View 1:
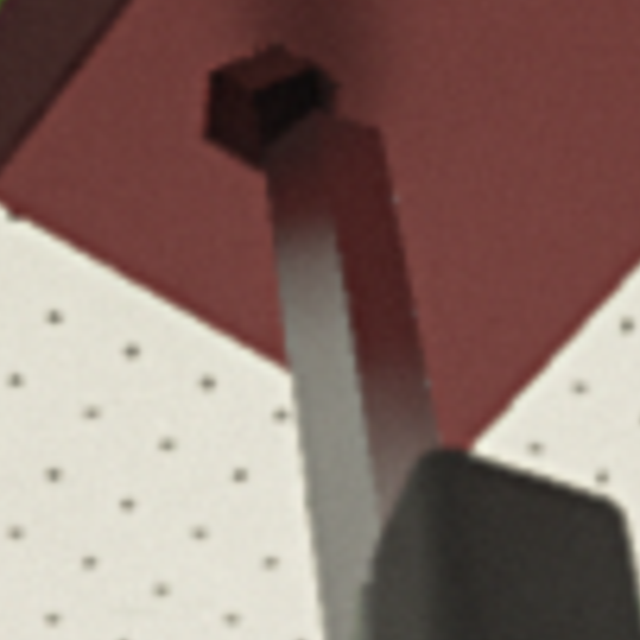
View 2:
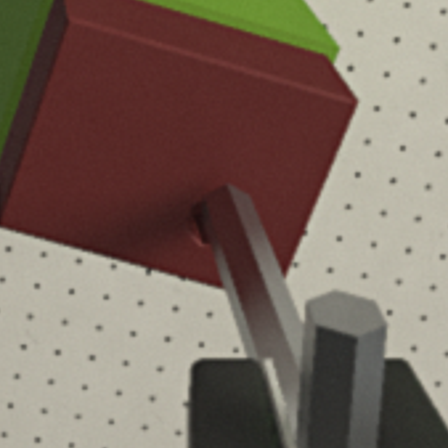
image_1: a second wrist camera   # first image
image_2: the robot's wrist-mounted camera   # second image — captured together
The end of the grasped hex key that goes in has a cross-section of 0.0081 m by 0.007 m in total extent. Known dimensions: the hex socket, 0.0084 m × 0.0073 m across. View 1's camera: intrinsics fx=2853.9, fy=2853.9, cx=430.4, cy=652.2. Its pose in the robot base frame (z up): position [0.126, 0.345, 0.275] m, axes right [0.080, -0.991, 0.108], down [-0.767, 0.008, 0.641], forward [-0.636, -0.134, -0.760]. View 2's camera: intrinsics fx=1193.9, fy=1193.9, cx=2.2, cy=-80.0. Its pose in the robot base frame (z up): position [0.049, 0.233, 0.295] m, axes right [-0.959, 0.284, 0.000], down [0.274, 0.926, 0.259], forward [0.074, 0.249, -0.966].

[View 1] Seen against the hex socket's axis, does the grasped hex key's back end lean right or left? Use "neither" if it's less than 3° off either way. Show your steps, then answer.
Leading end at [327, 165]
30 mm back along its center line: [375, 470]
If it were straight, that would be at [375, 470]
The difference has a component of 0.0 px left
At about 19.89 px/mm, that's 0.0 / 19.89 = 0.0 mm
Its back end leans asin(0.0 / 30) = 0° that way
Answer: neither
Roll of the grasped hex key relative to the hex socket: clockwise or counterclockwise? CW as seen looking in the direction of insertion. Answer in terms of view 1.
counterclockwise
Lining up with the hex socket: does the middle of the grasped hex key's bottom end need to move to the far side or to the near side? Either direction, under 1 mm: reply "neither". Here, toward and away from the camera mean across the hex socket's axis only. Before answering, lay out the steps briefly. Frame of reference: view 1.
View 1: leading end at [327, 165], hex socket at [270, 108]
View 2: leading end at [225, 205], hex socket at [211, 222]
Let g be the gap along the axis, d the offset away from view 1's camera, and s the offset to the right in view 1
s ≈ 2.8 mm
In view 1 it looks 3.6 mm out along the axis: 0.49 g + 0.87 d - 0.01 s = 3.6
In view 2 it looks -1.8 mm out along the axis: 0.51 g - 0.11 d - 0.85 s = -1.8
Solving: g = 1.8 mm, d = 3.1 mm
Answer: near side
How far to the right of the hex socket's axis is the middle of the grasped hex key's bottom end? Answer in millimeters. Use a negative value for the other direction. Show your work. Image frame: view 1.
Leading end at [327, 165], hex socket at [270, 108]
Gap along the axis ≈ 1.9 mm
Pushed straight in, it lands at [324, 148]
Its miss has a component of 47.9 px right
Scale that way ≈ 17.13 px/mm
Offset = 47.9 / 17.13 = 2.8 mm
Answer: +2.8
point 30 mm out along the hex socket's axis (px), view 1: [309, 406]
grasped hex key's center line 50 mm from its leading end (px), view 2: [305, 424]
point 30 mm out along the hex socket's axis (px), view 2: [250, 337]
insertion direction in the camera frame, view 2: [0.00, -0.26, 0.97]
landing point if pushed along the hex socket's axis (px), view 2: [222, 199]
